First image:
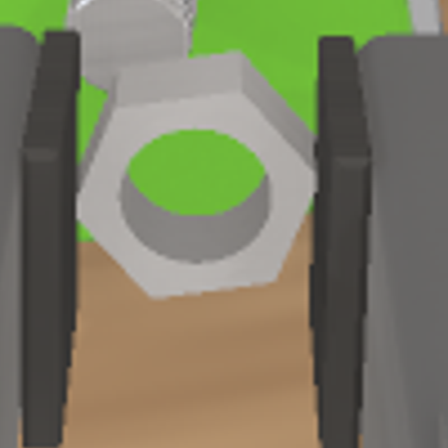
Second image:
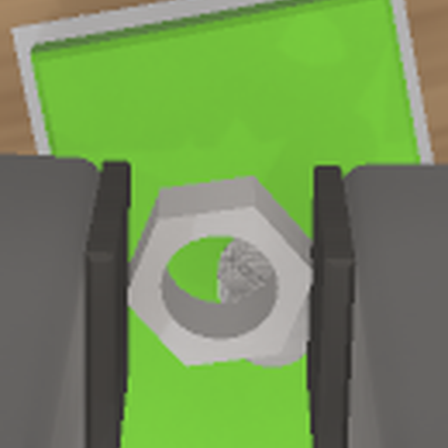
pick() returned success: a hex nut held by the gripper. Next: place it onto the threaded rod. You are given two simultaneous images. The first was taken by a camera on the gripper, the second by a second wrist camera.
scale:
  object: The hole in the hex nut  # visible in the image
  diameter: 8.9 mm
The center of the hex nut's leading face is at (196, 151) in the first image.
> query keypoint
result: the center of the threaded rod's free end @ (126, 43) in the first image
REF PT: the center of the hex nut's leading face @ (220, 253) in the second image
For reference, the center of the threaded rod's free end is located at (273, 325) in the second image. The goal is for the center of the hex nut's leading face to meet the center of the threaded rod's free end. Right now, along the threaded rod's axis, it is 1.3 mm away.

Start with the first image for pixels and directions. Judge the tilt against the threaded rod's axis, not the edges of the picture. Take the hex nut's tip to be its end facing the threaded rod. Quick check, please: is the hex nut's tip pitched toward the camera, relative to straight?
No
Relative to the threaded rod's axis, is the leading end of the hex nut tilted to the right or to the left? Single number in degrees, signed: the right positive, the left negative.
-2.0
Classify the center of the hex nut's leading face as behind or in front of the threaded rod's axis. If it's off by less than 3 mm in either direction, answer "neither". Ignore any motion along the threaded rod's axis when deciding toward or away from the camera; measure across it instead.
behind
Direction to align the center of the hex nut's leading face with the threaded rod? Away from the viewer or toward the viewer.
toward
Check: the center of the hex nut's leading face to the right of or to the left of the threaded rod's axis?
right
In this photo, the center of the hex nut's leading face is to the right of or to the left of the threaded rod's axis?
right
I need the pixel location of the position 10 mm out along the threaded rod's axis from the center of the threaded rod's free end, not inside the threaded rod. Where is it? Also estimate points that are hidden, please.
(111, 120)
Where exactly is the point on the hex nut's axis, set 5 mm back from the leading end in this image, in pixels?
(195, 184)
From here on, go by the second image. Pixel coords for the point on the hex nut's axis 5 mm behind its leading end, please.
(219, 278)
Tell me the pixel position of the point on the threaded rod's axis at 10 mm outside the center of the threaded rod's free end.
(282, 368)
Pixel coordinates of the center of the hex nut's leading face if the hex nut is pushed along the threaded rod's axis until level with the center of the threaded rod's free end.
(219, 248)
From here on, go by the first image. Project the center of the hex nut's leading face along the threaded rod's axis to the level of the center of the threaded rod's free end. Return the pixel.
(197, 141)
